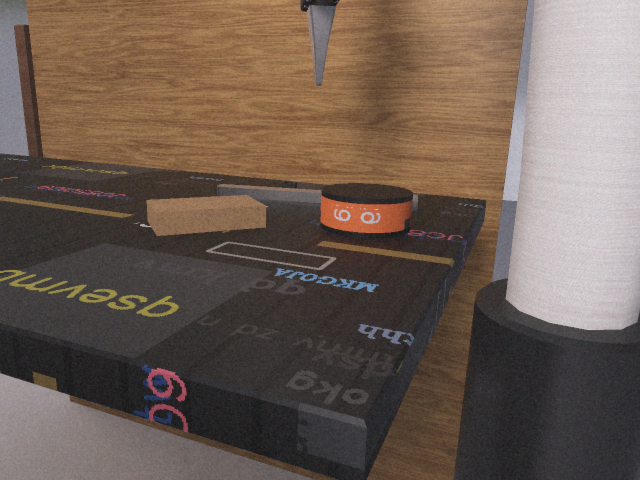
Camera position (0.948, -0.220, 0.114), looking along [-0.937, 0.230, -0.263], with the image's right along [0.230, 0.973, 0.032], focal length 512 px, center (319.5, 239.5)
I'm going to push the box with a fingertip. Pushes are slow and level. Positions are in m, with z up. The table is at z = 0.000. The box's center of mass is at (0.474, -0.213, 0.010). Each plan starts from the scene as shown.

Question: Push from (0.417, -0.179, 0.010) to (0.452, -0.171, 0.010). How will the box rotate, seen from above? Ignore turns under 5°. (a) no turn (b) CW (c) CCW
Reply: b

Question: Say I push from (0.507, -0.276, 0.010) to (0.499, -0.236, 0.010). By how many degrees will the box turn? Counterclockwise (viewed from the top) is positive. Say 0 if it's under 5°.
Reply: 8

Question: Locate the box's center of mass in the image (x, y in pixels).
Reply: (205, 213)

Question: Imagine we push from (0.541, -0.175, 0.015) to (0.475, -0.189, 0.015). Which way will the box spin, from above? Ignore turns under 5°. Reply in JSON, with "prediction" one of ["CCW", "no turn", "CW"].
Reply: {"prediction": "CCW"}

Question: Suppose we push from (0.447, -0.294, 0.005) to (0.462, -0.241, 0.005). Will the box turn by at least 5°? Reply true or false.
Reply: false

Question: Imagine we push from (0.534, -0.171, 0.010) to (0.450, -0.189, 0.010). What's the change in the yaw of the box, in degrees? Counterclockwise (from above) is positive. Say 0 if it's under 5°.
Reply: 45

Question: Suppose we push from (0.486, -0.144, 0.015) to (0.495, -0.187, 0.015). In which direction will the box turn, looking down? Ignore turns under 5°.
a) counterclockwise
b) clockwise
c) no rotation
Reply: b

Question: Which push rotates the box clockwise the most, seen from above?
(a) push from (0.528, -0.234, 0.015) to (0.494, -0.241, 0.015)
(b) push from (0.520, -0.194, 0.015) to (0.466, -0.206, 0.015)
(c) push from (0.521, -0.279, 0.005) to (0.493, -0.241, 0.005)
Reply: (a)

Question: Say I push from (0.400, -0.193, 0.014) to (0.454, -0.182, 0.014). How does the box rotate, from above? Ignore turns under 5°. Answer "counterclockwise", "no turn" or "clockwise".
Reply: clockwise
